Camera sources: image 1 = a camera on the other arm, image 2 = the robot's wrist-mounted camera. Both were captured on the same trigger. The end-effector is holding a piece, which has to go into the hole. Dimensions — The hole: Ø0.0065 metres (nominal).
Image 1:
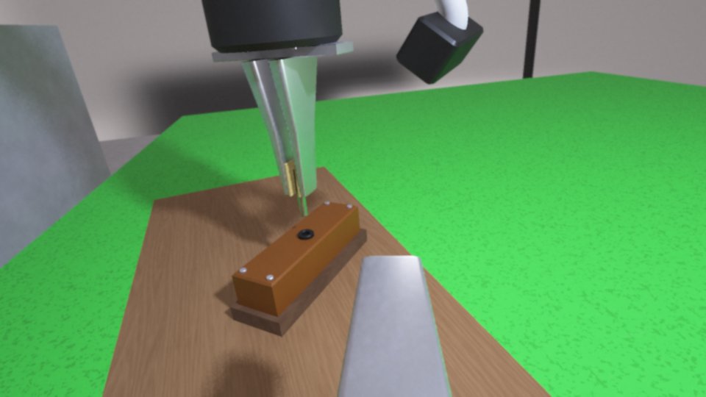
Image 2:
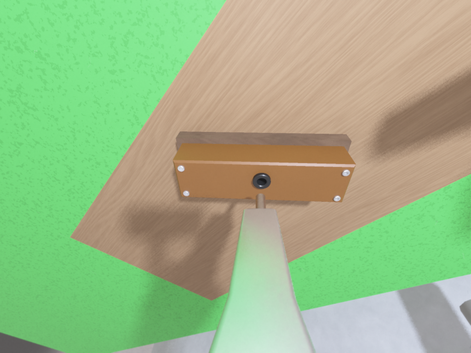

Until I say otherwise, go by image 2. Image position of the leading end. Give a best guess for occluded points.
[260, 196]

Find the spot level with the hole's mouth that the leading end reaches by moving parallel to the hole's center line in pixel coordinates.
[260, 182]

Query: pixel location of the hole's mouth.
[261, 182]

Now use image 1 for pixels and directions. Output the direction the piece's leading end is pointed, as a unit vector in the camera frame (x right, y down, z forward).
[0.08, 0.91, 0.41]

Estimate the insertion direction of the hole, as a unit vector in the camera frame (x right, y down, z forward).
[0.08, 0.91, 0.41]

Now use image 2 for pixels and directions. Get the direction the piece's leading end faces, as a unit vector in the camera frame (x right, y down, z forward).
[0.06, -0.59, 0.80]

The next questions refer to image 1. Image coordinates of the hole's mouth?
[305, 232]

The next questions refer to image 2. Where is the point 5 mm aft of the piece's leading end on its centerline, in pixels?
[260, 201]

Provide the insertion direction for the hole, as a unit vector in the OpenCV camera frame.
[0.06, -0.60, 0.80]

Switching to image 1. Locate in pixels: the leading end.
[303, 215]

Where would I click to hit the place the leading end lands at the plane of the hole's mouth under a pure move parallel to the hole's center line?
[306, 232]

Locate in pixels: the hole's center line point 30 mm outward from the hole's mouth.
[300, 196]

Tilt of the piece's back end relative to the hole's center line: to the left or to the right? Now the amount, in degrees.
0°

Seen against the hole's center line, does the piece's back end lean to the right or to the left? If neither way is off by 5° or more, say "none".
none
